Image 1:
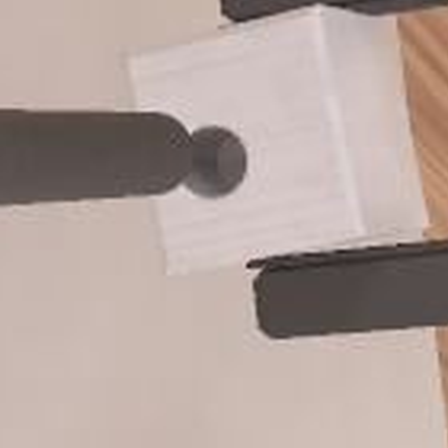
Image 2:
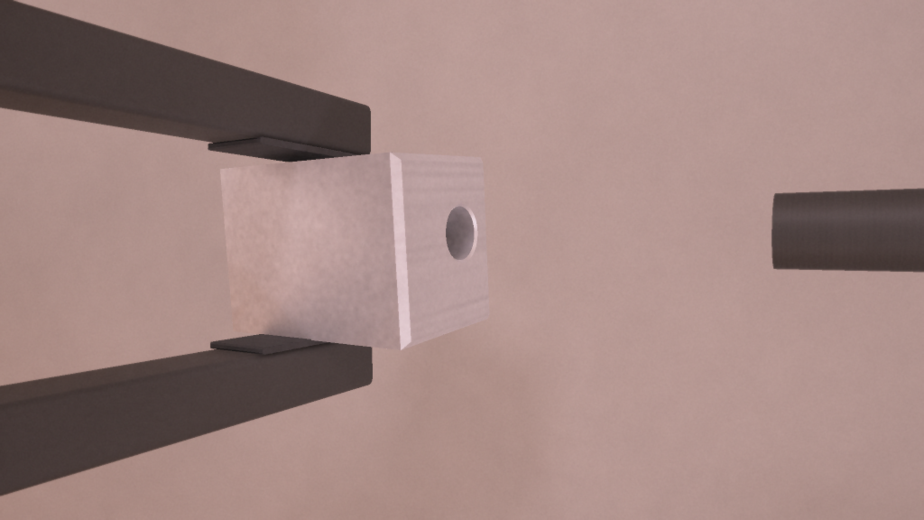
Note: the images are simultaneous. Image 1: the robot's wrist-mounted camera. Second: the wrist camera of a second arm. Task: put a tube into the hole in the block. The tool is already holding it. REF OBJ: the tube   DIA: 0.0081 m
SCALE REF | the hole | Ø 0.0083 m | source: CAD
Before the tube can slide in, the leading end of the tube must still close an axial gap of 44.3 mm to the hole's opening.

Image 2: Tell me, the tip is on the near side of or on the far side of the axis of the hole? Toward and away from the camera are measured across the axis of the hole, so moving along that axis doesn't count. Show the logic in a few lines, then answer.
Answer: Image 2: tip at (774,231), hole at (462,233)
Image 1: tip at (153,153), hole at (209,162)
Let g be the gap along the axis, d the offset away from image 2's camera, and s the offset downward in image 2
s ≈ 0.2 mm
In image 2 it looks 33.3 mm out along the axis: 0.84 g + 0.54 d = 33.3
In image 1 it looks 5.3 mm out along the axis: 0.28 g + 0.95 d + 0.11 s = 5.3
Solving: g = 44.5 mm, d = -7.6 mm
Answer: Near side
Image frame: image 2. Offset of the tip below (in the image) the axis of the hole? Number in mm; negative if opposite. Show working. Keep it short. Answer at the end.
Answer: Tip at (774,231), hole at (462,233)
Gap along the axis ≈ 44.3 mm
Pushed straight in, it lands at (434,234)
Its miss has a component of 1.1 px toward the bottom of the picture
Scale that way ≈ 6.74 px/mm
Offset = 1.1 / 6.74 = 0.2 mm
Answer: 0.2
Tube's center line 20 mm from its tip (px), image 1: (74,155)
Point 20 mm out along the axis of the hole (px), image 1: (156,163)
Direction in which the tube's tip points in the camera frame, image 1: [0.54, -0.04, 0.84]
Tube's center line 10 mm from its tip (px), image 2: (887,230)
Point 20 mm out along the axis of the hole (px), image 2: (585,231)
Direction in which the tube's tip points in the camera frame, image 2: [-0.87, -0.01, 0.50]
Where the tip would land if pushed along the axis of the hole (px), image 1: (274,151)
